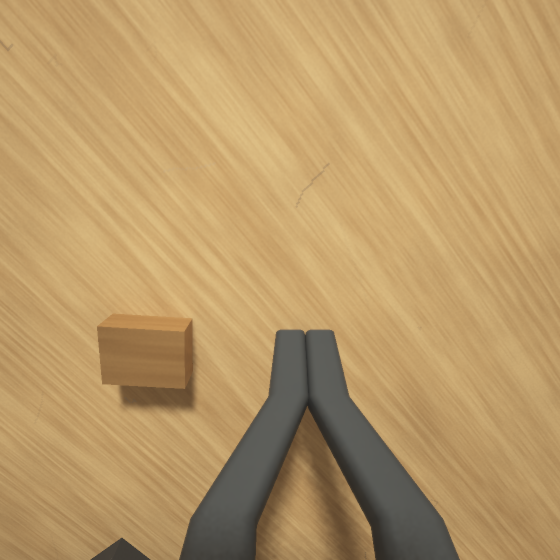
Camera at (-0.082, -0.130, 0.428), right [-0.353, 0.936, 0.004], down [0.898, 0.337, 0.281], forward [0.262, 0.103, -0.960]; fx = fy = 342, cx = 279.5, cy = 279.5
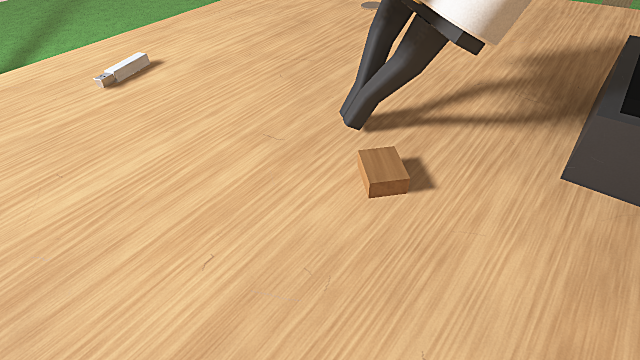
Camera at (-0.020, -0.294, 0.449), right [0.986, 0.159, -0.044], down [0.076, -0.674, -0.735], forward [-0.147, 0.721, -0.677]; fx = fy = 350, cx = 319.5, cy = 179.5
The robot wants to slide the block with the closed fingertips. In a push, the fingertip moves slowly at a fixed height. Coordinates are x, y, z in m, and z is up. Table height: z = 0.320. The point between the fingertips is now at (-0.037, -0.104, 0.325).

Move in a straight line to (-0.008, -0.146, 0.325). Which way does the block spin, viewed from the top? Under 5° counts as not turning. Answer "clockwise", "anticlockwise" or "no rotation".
clockwise

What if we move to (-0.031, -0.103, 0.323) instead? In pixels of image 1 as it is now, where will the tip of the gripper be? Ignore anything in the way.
(300, 352)
